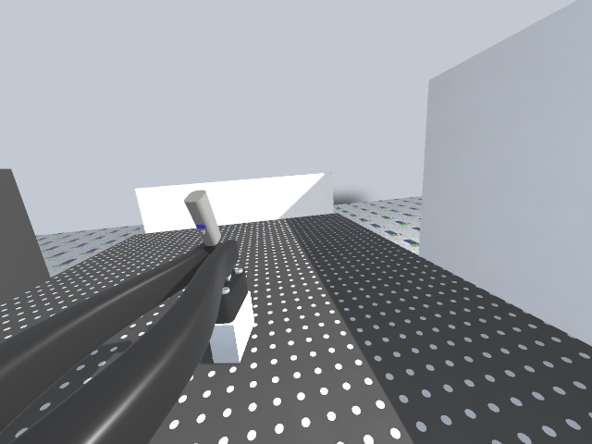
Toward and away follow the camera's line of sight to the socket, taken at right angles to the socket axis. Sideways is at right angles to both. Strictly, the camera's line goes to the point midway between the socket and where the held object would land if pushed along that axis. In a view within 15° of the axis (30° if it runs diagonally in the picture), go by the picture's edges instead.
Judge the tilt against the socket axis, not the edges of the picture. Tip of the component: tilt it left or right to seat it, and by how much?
Left by 9°
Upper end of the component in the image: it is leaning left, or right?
left
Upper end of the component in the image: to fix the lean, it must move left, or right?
right
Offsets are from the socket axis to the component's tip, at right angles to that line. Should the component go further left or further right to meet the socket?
left
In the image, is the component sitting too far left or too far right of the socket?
Right
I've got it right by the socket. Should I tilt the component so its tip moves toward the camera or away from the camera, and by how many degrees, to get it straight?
Tip toward the camera, 20°
